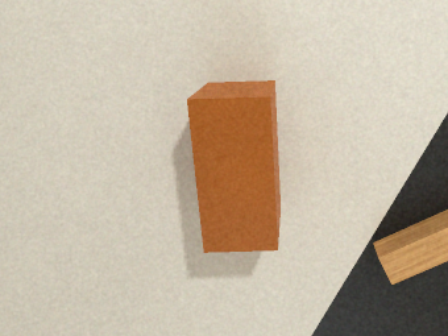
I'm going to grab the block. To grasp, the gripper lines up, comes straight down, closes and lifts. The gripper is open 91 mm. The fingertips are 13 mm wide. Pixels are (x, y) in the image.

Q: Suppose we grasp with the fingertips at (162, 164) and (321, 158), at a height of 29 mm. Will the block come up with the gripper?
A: Yes.
